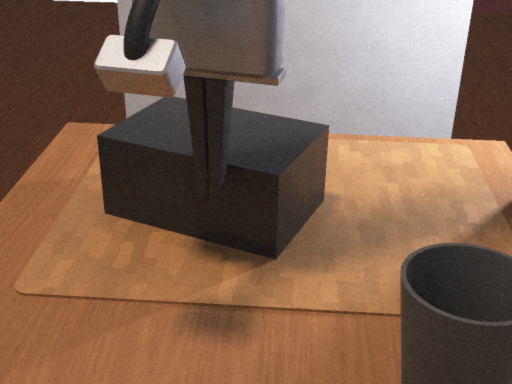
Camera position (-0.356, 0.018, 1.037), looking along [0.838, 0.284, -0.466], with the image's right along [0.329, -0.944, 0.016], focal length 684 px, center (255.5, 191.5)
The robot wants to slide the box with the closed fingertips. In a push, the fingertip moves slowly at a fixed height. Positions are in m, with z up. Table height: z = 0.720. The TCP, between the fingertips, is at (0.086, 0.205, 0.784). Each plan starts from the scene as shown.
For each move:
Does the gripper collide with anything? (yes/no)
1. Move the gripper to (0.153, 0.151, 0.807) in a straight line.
yes
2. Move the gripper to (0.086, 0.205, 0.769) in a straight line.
no
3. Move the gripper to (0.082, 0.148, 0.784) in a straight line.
no
